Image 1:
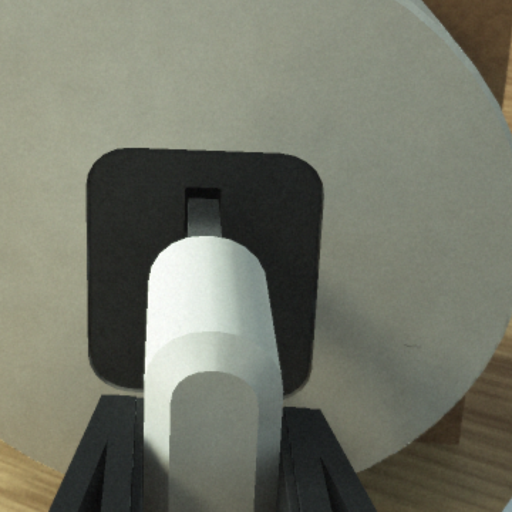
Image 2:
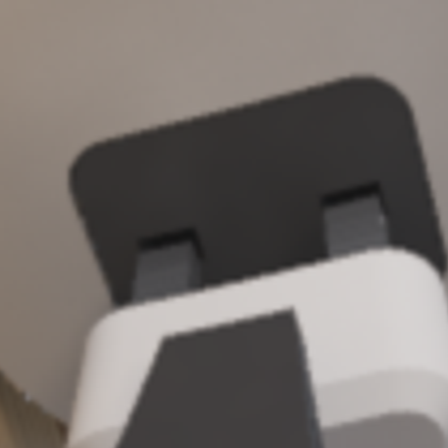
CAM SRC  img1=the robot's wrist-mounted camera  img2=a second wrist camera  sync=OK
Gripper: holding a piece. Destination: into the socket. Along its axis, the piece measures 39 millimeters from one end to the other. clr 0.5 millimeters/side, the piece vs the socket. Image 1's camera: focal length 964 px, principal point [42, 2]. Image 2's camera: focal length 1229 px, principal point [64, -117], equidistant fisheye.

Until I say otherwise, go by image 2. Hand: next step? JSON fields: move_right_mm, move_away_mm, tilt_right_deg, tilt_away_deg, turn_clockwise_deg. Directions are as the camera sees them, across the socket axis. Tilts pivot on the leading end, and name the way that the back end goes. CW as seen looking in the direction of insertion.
{"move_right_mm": 0.0, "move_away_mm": 0.0, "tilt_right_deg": 0, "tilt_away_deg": 0, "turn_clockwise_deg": 0}

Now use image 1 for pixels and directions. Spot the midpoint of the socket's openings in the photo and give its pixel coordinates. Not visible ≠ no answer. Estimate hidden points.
[200, 278]

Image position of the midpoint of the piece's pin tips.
[200, 286]

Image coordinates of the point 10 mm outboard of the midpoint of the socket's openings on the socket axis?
[202, 321]

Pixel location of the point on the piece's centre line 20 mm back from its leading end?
[205, 381]

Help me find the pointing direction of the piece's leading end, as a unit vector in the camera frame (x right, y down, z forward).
[0.13, -0.30, 0.95]

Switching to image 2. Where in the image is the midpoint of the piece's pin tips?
[261, 237]

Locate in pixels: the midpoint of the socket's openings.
[261, 228]

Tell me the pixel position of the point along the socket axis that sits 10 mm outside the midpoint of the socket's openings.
[261, 278]

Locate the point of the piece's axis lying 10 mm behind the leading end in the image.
[262, 288]

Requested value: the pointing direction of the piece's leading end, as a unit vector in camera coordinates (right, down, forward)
[0.13, -0.30, 0.95]

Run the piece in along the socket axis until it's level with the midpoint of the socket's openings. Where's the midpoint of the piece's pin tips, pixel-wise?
[261, 228]

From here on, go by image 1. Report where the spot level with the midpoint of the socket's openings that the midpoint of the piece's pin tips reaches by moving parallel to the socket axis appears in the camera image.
[200, 278]

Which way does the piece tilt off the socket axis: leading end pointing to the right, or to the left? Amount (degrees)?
0 deg
